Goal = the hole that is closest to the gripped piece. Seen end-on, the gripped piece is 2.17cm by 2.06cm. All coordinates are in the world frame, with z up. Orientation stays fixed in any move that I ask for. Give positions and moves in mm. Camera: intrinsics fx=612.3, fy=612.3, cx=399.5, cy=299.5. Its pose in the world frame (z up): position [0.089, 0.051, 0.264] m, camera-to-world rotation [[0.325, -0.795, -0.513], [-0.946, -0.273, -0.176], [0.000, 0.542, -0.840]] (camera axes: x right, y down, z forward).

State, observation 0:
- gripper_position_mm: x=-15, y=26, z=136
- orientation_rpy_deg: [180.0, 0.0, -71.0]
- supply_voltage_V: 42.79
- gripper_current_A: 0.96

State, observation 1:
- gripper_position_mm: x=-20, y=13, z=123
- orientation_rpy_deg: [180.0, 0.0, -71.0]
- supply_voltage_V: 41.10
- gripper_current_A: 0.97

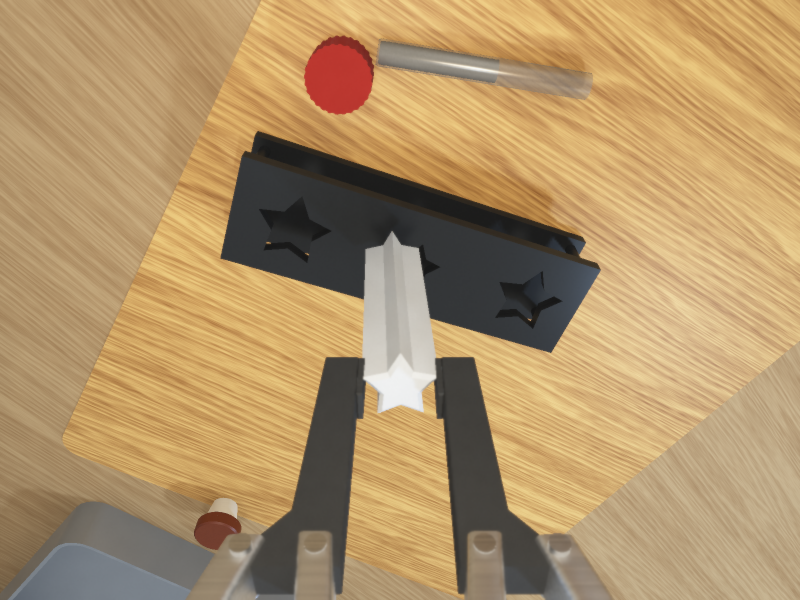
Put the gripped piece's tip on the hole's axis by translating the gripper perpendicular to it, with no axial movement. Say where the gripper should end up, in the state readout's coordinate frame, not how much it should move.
x=-27, y=1, z=123
